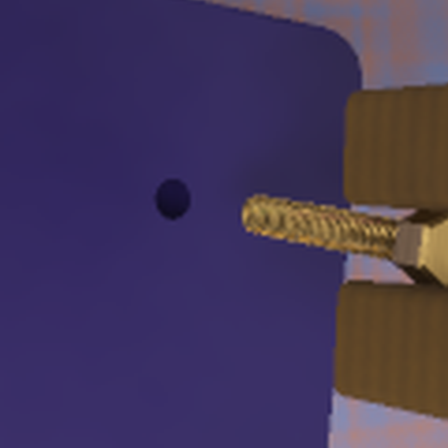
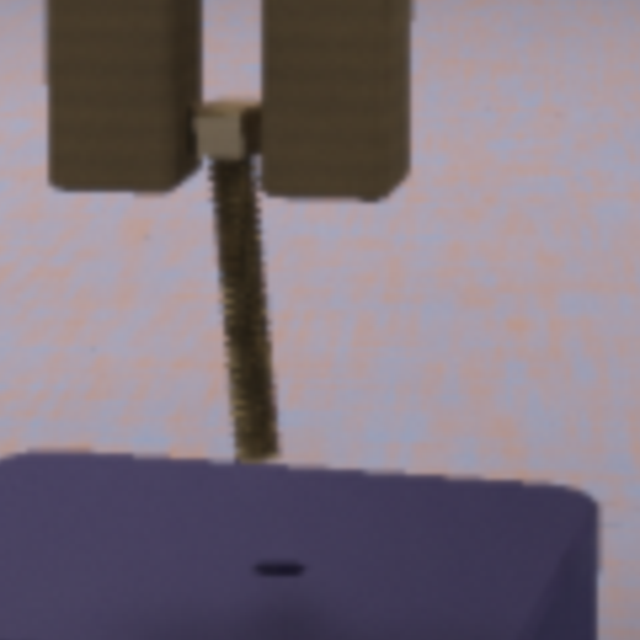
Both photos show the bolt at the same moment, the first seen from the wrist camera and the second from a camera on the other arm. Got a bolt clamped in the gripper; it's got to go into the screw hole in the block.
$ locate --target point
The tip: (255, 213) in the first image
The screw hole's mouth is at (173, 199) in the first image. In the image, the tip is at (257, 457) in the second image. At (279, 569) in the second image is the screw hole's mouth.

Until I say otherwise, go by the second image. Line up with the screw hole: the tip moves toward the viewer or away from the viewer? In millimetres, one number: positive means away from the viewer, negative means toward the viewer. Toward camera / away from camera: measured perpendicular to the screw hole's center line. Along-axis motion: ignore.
3.6
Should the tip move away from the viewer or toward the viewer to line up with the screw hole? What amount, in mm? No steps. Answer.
away, 3.6 mm
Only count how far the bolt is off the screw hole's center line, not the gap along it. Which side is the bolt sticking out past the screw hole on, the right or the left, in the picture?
left
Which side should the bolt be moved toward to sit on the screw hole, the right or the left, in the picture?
right
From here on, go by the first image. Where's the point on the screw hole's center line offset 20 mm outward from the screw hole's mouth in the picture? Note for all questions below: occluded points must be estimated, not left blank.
(279, 202)
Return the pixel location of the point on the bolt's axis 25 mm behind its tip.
(421, 245)
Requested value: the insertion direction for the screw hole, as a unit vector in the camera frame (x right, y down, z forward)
[-0.40, 0.06, 0.91]
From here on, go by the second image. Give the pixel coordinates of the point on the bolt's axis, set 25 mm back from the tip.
(231, 151)
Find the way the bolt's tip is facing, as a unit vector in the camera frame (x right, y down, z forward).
[0.08, 0.97, 0.25]
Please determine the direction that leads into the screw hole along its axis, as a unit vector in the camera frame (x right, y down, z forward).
[0.00, 0.97, 0.23]
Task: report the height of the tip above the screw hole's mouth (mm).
10.4 mm
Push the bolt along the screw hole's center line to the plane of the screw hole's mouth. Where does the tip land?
(257, 581)
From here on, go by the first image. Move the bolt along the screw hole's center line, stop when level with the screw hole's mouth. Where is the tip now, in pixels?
(202, 211)
